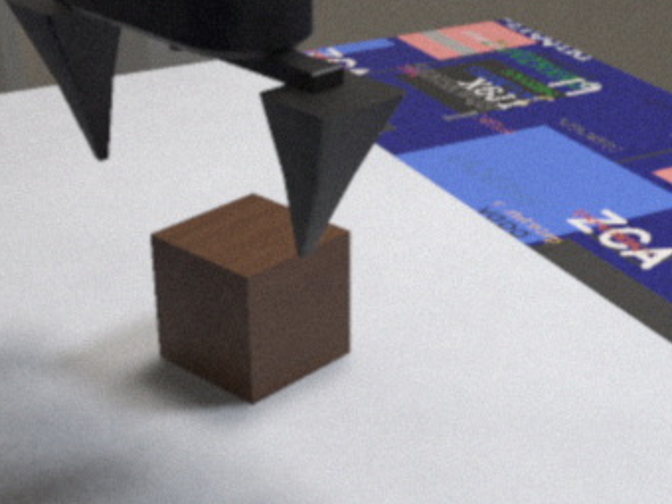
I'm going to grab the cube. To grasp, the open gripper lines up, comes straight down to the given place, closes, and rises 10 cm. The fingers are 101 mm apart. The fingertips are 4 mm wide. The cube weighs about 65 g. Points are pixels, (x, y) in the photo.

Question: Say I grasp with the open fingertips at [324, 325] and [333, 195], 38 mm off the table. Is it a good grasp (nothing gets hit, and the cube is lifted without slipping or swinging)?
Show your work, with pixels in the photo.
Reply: Way in: clear.
The fingers overlap it by 10 mm from their tips.
They meet a corner or a slope.
That's too steep for friction to hold.
Answer: No.
